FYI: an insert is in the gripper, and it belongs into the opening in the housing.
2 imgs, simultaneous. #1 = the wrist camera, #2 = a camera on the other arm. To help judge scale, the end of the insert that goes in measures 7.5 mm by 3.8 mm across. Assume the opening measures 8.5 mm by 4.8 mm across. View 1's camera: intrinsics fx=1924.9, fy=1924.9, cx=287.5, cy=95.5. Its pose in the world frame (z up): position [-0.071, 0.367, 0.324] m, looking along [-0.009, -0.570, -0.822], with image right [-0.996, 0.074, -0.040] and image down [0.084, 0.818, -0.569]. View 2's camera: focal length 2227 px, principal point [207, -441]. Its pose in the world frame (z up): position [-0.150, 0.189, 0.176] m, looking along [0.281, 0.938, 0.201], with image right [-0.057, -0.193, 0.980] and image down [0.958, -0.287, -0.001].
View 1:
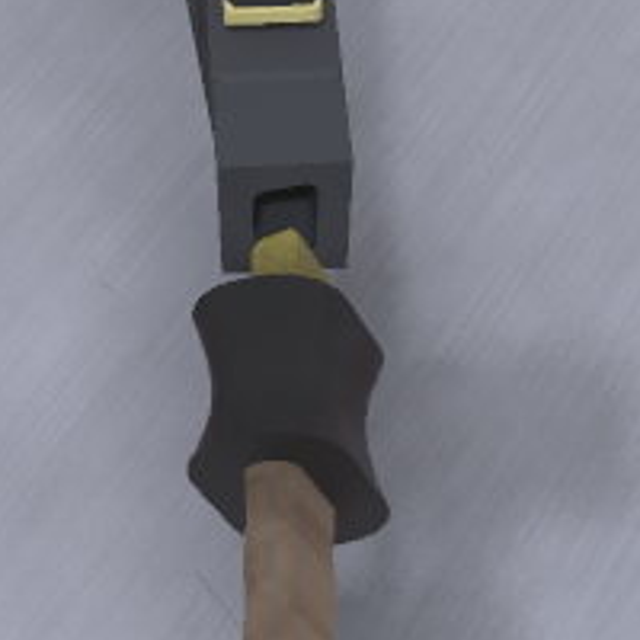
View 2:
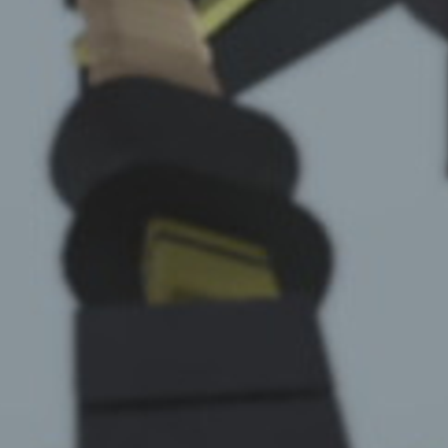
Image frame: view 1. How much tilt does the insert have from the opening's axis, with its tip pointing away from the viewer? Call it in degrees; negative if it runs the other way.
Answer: -2
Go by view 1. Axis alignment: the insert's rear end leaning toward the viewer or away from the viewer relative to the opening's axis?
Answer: Away
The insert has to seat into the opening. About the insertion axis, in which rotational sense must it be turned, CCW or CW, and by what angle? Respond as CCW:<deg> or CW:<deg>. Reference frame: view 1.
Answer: CW:22
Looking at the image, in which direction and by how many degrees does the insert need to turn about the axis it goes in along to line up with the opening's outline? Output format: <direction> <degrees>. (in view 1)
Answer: clockwise 22
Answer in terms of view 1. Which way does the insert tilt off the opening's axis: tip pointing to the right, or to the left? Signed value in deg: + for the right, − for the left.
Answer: 4
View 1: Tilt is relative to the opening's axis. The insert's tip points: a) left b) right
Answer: b
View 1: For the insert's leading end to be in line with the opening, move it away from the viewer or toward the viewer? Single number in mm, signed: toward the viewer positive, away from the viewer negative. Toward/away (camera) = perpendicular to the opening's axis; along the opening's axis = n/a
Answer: -2
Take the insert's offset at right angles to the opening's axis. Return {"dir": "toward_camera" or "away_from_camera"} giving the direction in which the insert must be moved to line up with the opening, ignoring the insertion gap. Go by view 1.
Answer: {"dir": "away_from_camera"}
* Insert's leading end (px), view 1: [289, 256]
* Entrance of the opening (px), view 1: [285, 219]
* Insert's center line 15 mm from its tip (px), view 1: [290, 441]
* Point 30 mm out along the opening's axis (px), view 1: [317, 591]
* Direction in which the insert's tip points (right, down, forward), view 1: [0.00, -0.78, 0.62]
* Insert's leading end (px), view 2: [214, 324]
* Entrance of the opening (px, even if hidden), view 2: [193, 376]
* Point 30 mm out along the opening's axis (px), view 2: [151, 97]
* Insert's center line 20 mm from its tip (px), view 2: [173, 158]
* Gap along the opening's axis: 5 mm
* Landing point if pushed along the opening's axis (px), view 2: [223, 374]
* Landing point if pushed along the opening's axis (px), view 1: [285, 206]
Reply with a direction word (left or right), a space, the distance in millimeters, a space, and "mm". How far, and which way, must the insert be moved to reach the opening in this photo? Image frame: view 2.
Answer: left 2 mm
